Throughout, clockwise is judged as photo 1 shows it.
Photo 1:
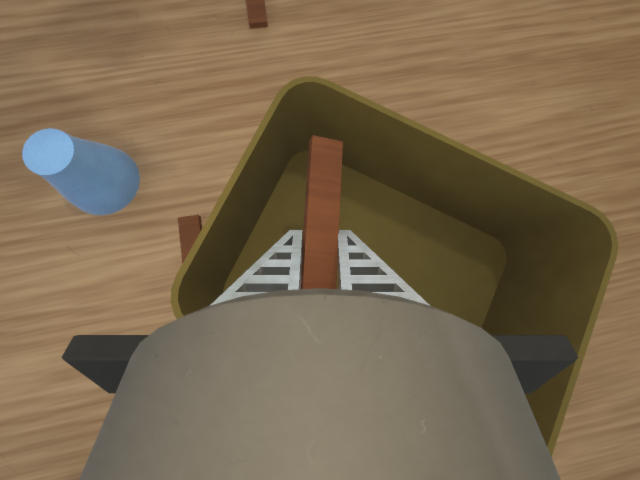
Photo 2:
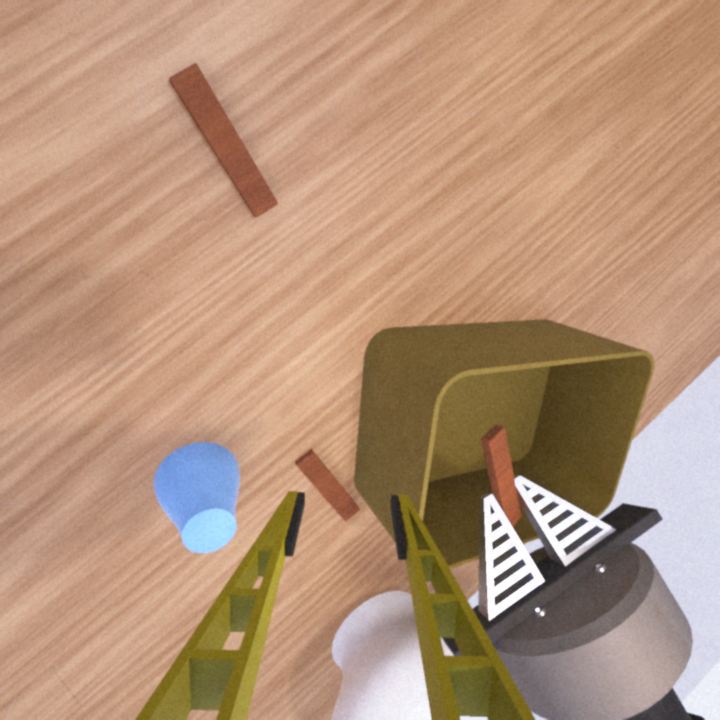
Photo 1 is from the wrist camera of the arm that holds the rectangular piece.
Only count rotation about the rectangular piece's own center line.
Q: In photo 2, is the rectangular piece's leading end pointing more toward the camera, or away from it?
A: Toward

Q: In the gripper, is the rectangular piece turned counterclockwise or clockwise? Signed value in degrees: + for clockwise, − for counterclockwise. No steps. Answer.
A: +17

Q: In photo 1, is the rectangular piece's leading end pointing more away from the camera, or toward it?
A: Away
